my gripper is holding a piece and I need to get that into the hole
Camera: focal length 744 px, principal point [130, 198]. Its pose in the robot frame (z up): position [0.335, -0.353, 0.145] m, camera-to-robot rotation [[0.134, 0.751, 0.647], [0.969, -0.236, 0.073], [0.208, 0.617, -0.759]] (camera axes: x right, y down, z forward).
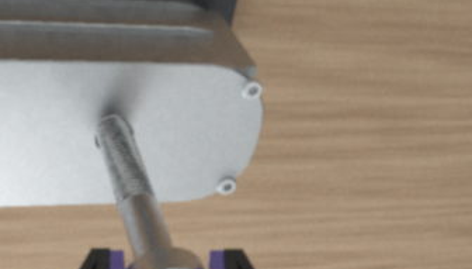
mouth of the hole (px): [114, 136]
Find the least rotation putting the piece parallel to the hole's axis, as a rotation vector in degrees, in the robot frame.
[0, -1, 0]
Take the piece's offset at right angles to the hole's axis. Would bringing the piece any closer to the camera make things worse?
Yes
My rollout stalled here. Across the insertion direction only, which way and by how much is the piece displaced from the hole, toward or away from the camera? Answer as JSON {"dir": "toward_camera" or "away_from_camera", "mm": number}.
{"dir": "toward_camera", "mm": 2}
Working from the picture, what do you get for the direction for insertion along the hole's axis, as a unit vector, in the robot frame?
[0.00, 0.00, -1.00]
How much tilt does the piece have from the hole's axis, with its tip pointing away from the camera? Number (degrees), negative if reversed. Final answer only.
0
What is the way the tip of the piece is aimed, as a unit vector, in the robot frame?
[-0.01, 0.01, -1.00]
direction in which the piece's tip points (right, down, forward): [-0.20, -0.62, 0.75]
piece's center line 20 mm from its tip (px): [130, 183]
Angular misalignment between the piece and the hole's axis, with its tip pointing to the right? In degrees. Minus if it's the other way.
0
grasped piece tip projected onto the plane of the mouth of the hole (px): [112, 128]
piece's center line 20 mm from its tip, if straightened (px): [131, 182]
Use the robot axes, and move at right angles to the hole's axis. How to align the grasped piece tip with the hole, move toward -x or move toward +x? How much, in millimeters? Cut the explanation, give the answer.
2 mm +x
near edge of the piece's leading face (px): [107, 115]
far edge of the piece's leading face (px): [117, 142]
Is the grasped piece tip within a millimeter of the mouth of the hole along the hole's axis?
yes
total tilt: 1°
